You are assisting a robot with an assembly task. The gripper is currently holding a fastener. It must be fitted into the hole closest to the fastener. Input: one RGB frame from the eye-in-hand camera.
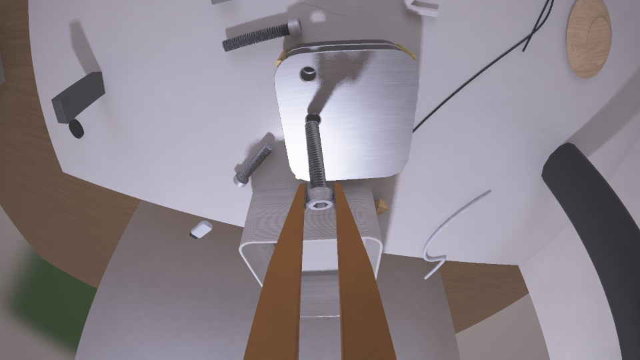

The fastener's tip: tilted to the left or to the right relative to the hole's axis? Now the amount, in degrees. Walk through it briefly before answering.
Tip at [311, 125]
50 mm back along its center line: [318, 189]
If it were straight, that would be at [309, 171]
The difference has a component of 10.9 px to the right
At about 1.79 px/mm, that's 10.9 / 1.79 = 6.1 mm
Its rear end leans asin(6.1 / 50) = 7° that way, so its tip points to the left
Answer: 7° left

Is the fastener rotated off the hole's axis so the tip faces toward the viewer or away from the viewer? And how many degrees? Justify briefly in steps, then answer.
If it were straight, the fastener would be seen about 29° from end-on
It's seen about 48° from end-on
Its rear end leans 48 - 29 = 19° away from the viewer, so its tip points toward the viewer
Answer: 19° toward

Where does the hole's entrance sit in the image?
[313, 119]

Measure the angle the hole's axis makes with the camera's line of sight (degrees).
28

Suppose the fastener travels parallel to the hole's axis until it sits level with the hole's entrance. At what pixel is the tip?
[311, 119]
